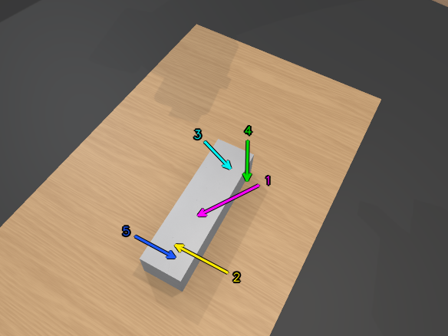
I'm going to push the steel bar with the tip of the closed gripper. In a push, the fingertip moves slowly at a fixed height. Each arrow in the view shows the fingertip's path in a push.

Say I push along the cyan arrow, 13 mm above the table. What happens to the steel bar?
It slides, and turns clockwise by about 20° (seen from above).
